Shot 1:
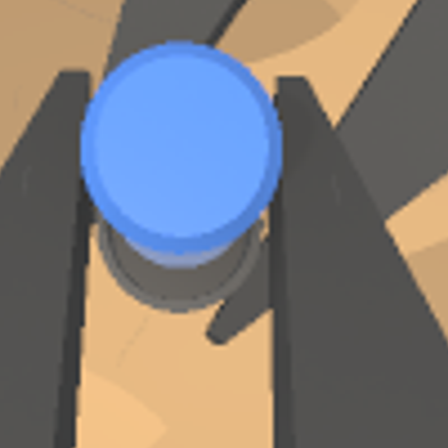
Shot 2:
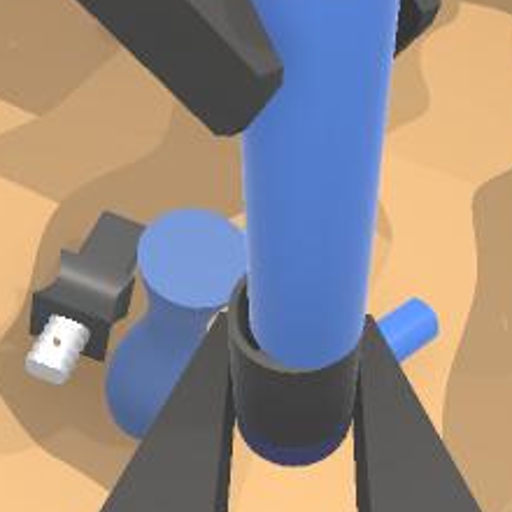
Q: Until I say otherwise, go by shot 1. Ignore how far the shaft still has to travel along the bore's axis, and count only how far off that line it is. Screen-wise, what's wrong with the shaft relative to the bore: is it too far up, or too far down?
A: It's too far up on the screen.
